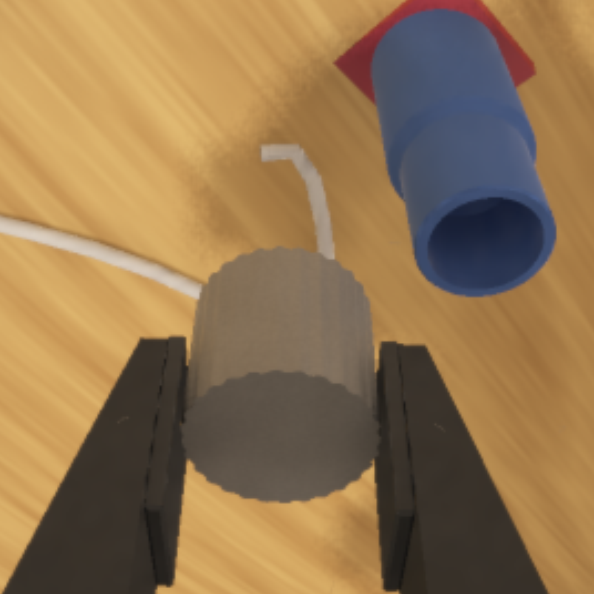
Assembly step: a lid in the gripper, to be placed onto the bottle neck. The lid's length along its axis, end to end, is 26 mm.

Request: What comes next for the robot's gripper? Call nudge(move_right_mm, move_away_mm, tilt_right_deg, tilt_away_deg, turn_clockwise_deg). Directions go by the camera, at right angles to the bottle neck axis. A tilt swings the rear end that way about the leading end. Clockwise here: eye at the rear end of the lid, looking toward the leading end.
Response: nudge(32.6, -8.1, 1, 3, 0)

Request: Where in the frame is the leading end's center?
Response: (283, 316)

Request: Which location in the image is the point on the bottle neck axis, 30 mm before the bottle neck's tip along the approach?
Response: (525, 393)

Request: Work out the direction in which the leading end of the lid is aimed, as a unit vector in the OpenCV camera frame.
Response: [-0.02, -0.58, 0.82]

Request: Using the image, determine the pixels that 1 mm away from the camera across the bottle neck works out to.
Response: 5.0

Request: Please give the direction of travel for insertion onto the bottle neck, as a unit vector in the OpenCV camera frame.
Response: [-0.04, -0.62, 0.78]

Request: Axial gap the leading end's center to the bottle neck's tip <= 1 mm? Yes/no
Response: yes

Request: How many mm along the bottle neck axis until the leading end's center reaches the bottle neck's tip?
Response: 1 mm

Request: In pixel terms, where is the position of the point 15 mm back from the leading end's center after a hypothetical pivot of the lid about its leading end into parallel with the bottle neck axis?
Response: (284, 387)

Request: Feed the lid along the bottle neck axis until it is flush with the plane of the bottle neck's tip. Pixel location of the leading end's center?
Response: (283, 312)
